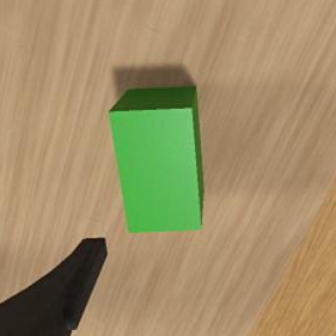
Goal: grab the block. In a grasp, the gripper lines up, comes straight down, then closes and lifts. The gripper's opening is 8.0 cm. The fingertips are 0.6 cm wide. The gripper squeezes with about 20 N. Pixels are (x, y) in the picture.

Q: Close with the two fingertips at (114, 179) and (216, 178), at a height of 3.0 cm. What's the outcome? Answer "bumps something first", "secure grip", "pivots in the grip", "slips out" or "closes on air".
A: secure grip
